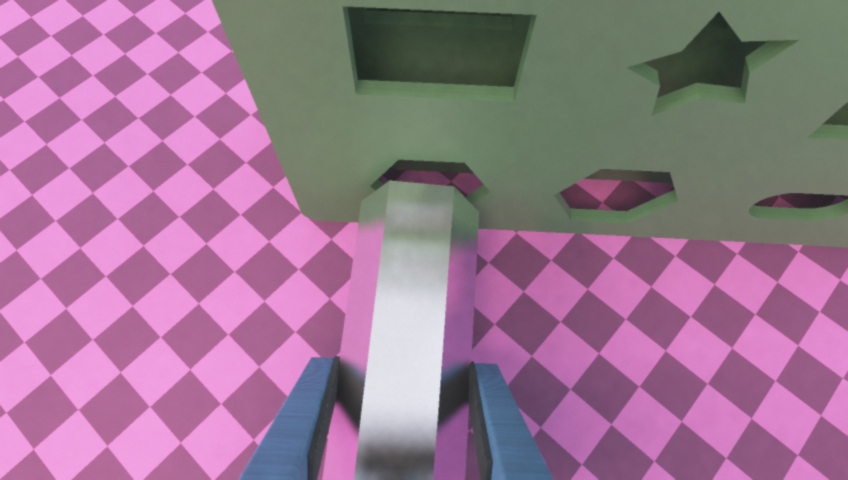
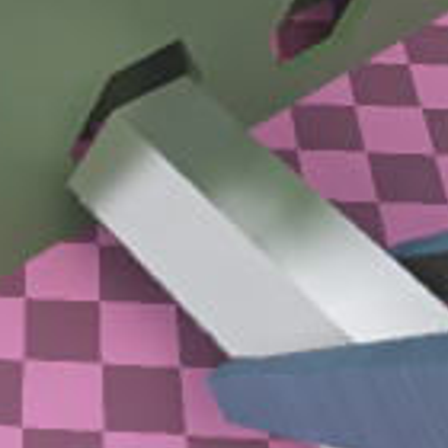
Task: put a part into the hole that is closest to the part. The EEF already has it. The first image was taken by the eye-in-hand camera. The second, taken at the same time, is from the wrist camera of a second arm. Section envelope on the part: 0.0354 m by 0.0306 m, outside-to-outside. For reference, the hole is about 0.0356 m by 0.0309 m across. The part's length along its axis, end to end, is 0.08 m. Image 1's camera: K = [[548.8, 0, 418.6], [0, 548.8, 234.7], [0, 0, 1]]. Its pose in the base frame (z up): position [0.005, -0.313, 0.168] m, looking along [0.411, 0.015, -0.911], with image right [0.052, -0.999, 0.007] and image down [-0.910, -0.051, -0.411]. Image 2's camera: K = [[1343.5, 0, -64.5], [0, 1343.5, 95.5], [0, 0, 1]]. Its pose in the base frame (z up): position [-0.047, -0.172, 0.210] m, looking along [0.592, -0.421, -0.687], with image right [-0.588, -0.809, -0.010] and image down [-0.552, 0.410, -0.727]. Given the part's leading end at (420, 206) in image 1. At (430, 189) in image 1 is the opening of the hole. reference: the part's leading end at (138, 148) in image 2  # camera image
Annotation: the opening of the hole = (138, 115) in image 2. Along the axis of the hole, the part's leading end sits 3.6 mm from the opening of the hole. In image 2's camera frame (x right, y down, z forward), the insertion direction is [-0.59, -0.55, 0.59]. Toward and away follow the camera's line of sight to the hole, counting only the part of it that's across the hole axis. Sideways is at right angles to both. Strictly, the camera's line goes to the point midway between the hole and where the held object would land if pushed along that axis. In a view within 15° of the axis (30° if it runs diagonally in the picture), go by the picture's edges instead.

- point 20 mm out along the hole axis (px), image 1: (427, 251)
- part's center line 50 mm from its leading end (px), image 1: (403, 377)
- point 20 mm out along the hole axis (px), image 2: (210, 175)
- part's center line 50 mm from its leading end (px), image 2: (323, 326)
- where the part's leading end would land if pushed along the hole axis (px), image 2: (125, 137)
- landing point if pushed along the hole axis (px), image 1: (420, 195)
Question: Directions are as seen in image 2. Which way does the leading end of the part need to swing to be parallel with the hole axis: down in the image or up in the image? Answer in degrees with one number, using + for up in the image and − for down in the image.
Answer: -3
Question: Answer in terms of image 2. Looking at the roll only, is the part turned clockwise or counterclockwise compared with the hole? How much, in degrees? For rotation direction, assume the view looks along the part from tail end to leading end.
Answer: clockwise, 1 deg
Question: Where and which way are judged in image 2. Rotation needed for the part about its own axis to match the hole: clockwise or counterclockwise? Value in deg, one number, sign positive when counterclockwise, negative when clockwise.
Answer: 1
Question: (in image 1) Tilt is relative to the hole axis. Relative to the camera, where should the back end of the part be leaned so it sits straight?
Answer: Toward the camera
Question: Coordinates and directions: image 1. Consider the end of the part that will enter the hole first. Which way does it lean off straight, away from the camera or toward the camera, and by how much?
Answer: Toward the camera, 3°
